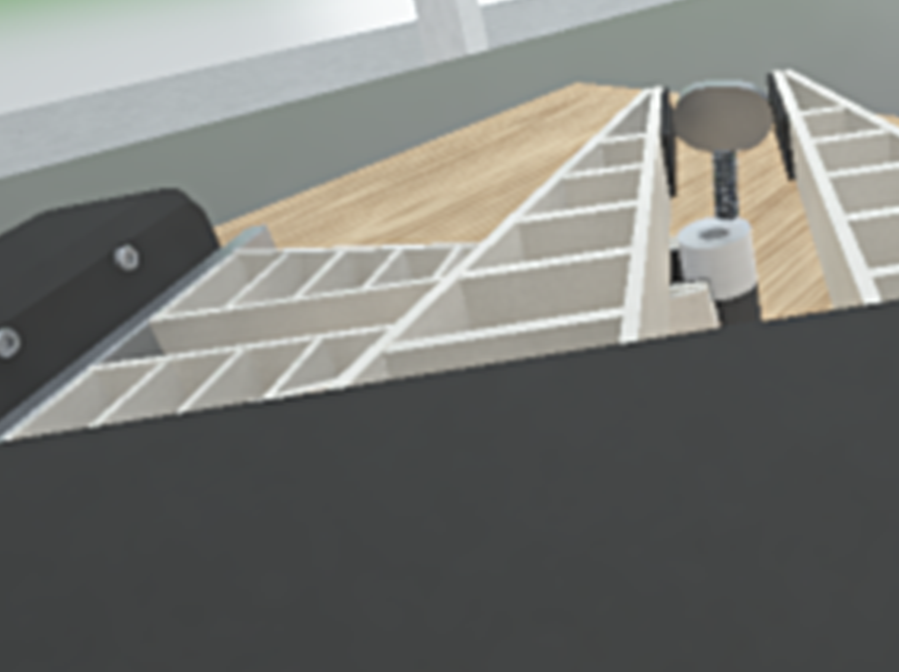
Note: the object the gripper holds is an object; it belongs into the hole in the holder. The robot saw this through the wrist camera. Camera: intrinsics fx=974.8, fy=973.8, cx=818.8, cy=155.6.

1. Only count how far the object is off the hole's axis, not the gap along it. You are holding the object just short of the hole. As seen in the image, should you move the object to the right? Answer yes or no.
No

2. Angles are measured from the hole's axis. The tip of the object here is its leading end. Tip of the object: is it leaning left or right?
Left.

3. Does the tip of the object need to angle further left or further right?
Further right
